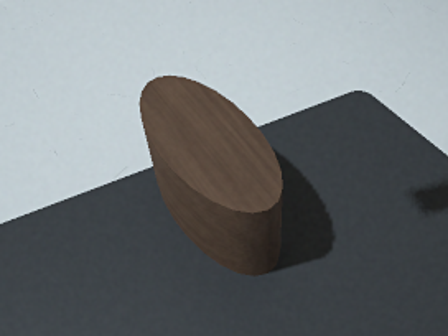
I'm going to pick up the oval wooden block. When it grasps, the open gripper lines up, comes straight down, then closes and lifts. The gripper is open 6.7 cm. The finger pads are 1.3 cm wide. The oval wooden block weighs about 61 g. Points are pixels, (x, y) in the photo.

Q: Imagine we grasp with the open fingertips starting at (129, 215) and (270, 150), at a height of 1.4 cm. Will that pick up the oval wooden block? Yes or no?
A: Yes
